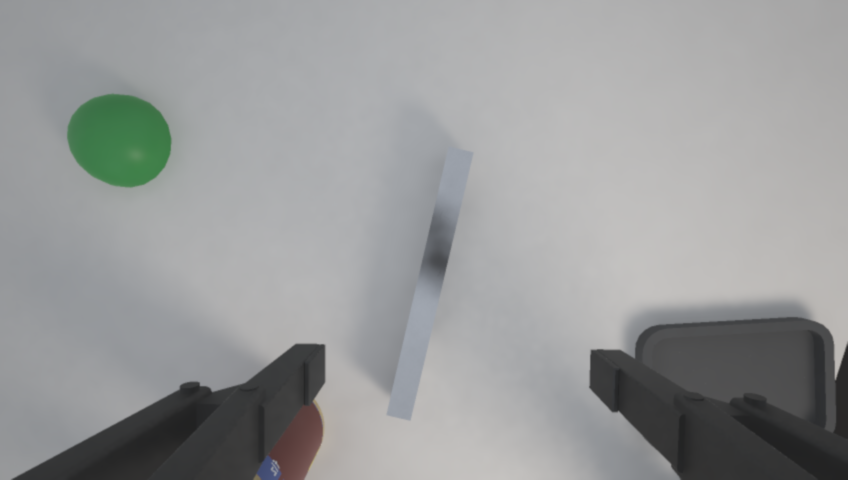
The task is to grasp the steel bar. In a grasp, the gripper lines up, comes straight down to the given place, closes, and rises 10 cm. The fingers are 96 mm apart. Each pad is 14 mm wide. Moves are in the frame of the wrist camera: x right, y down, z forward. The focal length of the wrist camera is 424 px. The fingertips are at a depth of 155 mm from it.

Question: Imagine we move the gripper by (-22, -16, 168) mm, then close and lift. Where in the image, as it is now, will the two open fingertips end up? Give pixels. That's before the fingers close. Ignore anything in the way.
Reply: (347, 278) and (473, 280)

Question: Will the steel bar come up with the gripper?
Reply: Yes

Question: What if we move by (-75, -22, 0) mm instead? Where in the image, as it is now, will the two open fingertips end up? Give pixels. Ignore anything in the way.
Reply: (121, 302) and (383, 307)

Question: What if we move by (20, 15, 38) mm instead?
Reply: (388, 371) and (600, 375)

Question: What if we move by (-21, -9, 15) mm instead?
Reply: (281, 330) and (521, 335)

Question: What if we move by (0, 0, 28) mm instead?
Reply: (340, 344) and (563, 348)

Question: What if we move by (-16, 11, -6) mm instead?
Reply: (277, 400) and (551, 406)

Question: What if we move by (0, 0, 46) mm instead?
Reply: (348, 335) and (551, 338)

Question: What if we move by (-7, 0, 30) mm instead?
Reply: (324, 343) and (545, 347)

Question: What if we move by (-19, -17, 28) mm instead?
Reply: (297, 304) and (520, 308)
